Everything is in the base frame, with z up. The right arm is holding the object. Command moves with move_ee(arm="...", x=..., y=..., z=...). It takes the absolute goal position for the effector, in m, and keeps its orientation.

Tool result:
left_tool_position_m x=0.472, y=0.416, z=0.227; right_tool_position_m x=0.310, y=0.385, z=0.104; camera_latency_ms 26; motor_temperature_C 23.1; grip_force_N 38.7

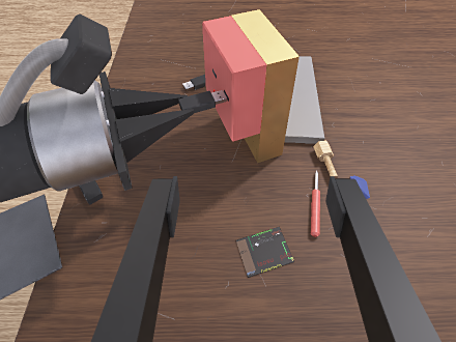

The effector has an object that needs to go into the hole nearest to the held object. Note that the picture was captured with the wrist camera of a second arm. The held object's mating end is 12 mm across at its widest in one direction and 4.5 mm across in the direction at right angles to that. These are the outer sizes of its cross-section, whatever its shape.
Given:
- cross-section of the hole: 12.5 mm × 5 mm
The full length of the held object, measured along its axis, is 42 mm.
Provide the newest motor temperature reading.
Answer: 23.1 C

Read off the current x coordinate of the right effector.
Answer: 0.310 m

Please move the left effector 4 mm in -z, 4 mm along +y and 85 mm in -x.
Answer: move_ee(arm="left", x=0.387, y=0.420, z=0.223)
